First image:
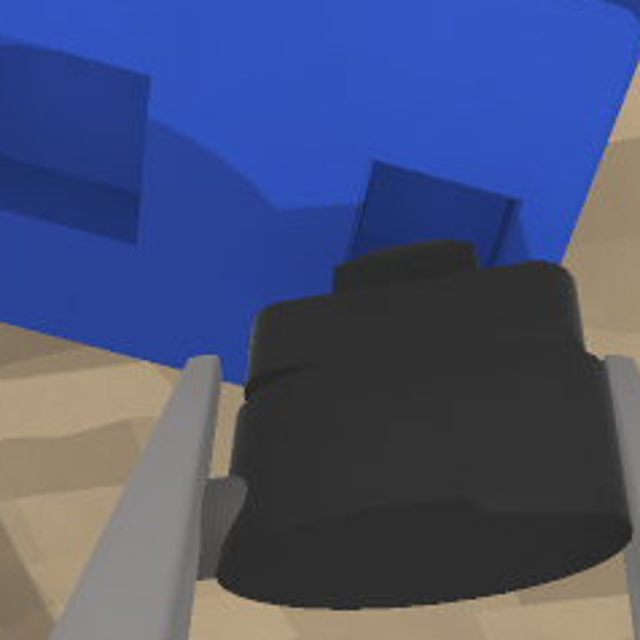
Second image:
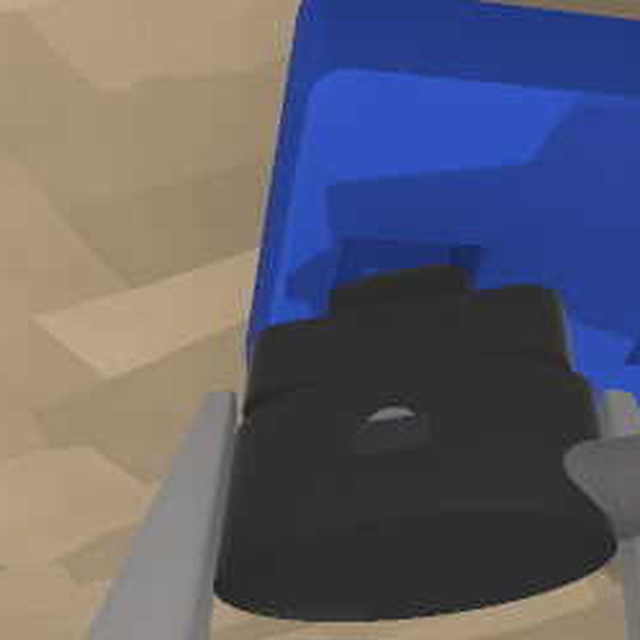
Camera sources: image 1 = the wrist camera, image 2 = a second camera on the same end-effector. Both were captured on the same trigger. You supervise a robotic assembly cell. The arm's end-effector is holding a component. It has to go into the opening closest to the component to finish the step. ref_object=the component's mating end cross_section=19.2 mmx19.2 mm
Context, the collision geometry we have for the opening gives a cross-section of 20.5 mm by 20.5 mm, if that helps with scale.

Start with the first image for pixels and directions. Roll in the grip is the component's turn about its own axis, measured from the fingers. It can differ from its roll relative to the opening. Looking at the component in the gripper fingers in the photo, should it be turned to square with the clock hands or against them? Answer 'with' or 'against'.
with

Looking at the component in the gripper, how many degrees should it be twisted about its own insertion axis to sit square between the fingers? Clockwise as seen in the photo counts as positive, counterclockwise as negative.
12.3°

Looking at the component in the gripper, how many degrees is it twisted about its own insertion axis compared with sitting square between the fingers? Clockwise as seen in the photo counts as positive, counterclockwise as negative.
-12.3°

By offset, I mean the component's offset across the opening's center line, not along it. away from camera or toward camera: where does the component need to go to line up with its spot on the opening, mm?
toward camera, 3.1 mm

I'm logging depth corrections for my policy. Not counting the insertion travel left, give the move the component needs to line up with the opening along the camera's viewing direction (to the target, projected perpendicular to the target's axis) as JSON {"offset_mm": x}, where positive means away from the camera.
{"offset_mm": -3.1}

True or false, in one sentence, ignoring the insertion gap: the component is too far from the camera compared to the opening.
True, it is too far from the camera.

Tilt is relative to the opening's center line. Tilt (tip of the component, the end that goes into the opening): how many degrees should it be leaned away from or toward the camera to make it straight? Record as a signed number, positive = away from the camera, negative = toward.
4.7°

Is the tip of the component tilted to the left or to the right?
The tip is tilted to the left.

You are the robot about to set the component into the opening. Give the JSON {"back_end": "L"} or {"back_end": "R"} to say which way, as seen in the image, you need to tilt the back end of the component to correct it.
{"back_end": "L"}

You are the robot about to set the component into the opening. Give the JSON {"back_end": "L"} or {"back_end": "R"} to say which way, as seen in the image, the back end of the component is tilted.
{"back_end": "R"}

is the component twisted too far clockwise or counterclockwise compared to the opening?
counterclockwise

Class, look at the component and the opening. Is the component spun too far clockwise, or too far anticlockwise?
anticlockwise
